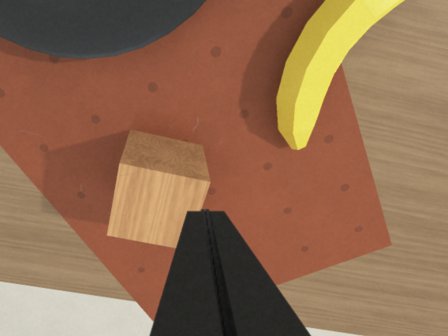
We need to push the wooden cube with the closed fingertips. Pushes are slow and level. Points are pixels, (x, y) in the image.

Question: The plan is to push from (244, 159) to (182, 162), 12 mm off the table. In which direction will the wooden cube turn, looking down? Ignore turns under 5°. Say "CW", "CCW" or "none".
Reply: CCW

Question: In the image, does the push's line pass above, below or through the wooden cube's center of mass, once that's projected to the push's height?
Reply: Above it

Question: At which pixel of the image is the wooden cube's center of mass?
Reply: (157, 187)

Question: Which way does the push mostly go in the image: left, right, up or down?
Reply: left
